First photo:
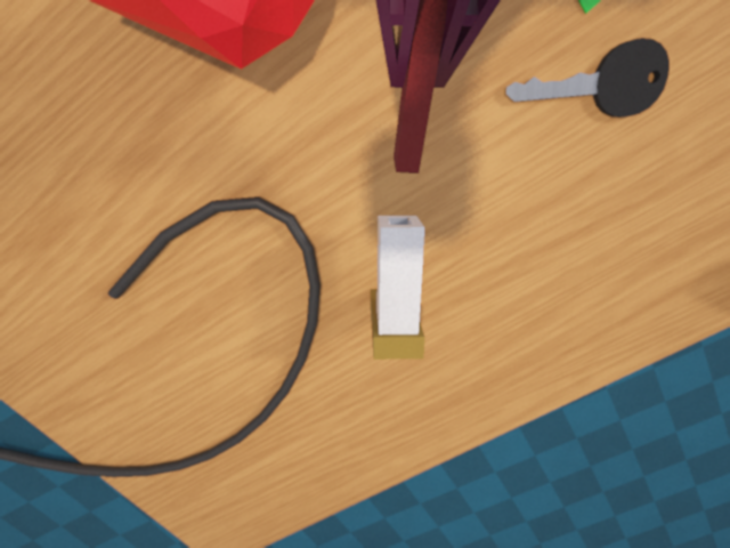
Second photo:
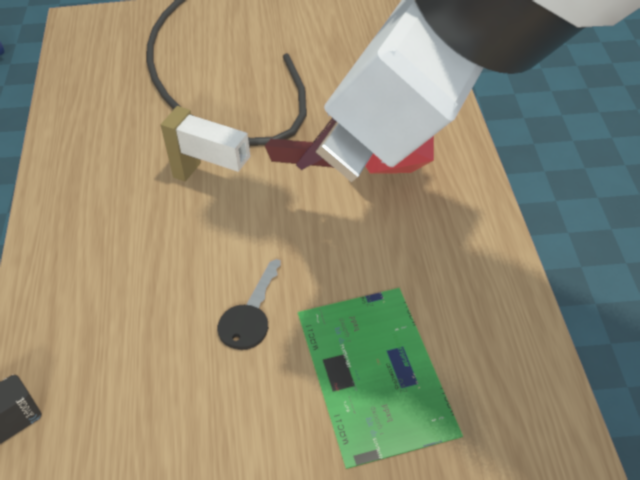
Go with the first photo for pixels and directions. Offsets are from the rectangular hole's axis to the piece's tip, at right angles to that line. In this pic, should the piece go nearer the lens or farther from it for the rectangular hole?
Farther
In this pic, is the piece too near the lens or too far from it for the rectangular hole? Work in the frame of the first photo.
Too near
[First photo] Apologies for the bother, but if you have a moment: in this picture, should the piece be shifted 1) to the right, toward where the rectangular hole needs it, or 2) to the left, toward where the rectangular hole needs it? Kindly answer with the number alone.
2
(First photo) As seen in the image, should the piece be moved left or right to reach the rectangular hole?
Left
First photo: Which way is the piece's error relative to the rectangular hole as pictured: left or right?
Right
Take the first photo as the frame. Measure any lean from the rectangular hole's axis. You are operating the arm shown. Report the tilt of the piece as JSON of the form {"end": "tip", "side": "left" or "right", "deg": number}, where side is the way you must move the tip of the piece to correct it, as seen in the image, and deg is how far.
{"end": "tip", "side": "right", "deg": 6}
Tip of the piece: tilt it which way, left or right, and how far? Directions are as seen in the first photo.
6° to the right
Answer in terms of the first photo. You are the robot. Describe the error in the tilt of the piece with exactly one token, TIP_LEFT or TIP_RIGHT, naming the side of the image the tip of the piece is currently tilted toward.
TIP_LEFT
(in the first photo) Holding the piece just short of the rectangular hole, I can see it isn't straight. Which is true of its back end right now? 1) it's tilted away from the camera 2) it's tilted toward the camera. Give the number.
2
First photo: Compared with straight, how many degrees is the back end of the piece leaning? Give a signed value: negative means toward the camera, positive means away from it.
-18°
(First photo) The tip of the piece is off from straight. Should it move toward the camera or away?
toward
